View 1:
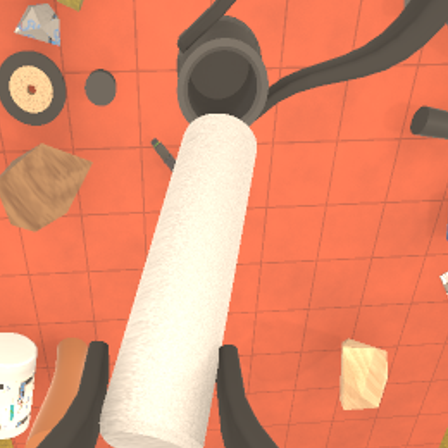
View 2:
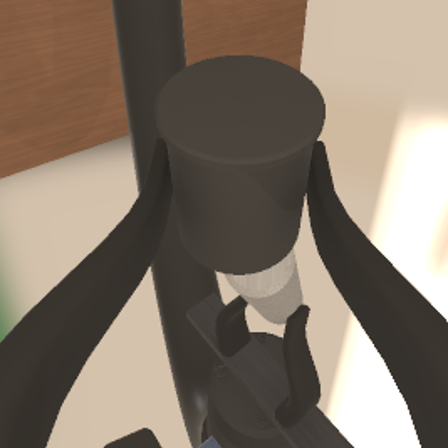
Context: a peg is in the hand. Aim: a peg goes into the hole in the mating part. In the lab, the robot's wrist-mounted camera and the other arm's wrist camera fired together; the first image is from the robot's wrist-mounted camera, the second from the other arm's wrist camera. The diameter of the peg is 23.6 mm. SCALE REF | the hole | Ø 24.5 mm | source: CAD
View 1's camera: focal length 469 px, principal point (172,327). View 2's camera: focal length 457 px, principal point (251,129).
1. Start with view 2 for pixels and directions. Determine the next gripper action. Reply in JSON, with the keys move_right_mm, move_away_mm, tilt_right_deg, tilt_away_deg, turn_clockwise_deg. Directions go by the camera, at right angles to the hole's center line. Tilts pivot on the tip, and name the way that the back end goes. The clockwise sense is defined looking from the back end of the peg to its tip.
{"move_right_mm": -5.6, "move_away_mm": -6.4, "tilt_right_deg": -8, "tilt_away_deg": -20, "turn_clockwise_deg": 0}
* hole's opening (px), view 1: (222,90)
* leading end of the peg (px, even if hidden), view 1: (220,142)
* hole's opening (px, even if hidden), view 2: (239,220)
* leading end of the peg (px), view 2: (257,257)
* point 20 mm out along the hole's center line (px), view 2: (238,261)
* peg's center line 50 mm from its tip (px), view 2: (271,283)
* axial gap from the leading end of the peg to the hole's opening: 27.6 mm
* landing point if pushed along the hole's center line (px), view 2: (260,202)
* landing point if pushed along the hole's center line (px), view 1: (217,115)
